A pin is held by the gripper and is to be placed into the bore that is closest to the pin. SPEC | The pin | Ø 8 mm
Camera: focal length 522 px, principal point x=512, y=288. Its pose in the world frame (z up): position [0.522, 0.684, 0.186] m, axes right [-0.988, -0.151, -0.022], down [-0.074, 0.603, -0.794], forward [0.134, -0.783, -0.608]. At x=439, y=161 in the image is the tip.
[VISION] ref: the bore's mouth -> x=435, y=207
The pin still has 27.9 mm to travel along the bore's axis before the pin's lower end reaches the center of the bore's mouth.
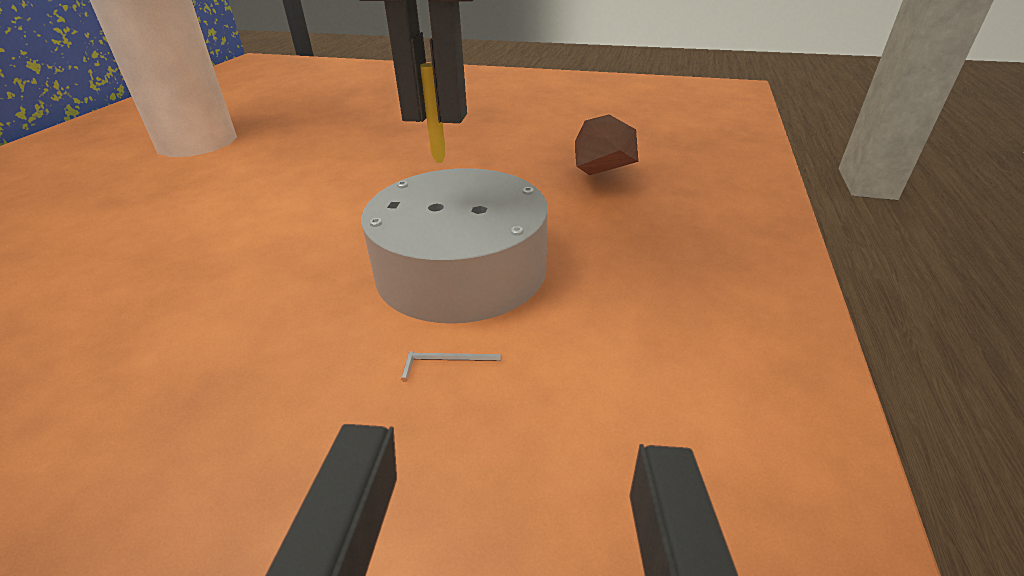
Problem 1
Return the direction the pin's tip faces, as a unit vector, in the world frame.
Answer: [0.00, 0.00, -1.00]
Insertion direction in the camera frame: [0.02, 0.79, 0.61]
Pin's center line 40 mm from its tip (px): x=430, y=85
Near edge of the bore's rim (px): x=436, y=211
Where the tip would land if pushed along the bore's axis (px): x=444, y=207
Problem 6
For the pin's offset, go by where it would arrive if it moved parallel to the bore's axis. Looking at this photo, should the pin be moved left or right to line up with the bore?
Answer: It should be moved left.
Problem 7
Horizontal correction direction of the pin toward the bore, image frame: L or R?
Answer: L
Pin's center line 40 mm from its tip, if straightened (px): x=430, y=85
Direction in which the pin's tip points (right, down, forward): [0.02, 0.79, 0.61]
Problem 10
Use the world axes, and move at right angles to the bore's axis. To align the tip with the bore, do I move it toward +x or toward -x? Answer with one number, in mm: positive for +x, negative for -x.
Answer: 5.0
